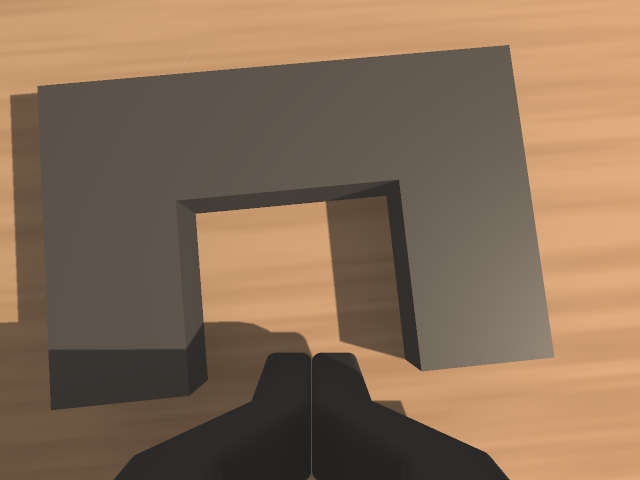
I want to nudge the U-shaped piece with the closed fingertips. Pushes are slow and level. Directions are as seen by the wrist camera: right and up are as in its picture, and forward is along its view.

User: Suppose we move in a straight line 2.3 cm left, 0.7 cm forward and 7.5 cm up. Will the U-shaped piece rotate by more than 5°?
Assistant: Yes.
